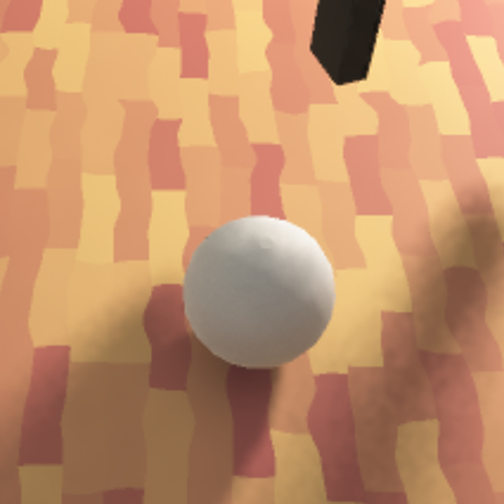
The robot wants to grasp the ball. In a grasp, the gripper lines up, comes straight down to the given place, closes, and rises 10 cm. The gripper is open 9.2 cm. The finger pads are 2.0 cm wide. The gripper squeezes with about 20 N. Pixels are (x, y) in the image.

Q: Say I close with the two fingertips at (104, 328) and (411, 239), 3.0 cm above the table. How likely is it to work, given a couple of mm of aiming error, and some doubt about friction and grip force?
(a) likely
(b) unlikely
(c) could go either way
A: c
